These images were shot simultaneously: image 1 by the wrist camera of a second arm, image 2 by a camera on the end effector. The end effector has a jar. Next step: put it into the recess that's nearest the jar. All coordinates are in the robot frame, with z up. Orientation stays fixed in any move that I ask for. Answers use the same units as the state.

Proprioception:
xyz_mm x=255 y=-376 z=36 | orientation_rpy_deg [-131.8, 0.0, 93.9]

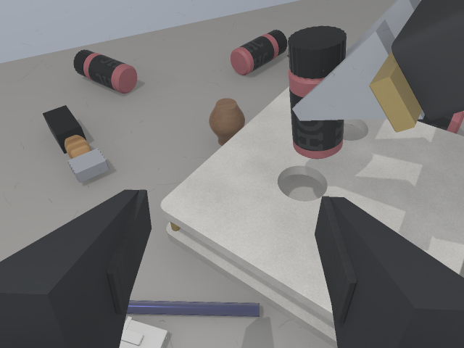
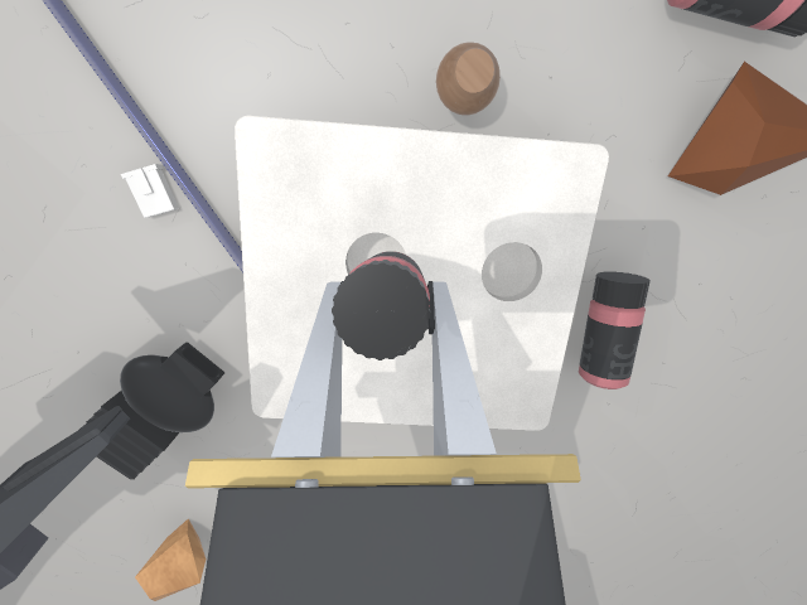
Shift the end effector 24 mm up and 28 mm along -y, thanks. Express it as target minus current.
x=0 y=-28 z=24
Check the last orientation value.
[-131.8, 0.0, 93.9]
